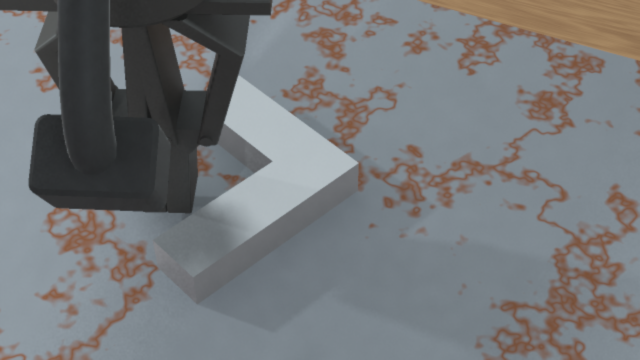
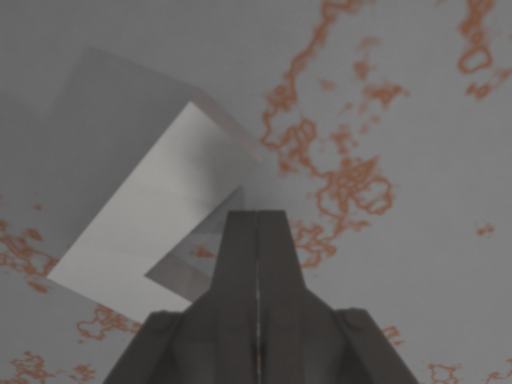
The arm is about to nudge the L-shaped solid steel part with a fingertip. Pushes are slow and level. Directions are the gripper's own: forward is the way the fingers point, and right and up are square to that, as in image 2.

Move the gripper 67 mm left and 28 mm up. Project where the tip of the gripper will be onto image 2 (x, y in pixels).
[44, 170]

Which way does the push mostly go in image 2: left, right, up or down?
left

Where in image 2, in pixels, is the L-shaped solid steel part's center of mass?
[164, 251]

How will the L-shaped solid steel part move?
It slides, and turns counterclockwise by about 55° (seen from above).
